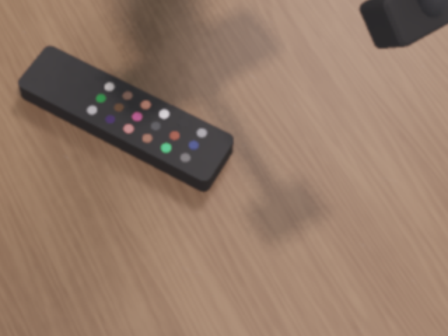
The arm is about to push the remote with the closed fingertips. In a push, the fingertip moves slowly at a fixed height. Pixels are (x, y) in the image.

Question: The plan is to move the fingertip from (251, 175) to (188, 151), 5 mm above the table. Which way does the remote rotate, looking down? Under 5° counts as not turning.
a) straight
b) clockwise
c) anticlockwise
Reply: a
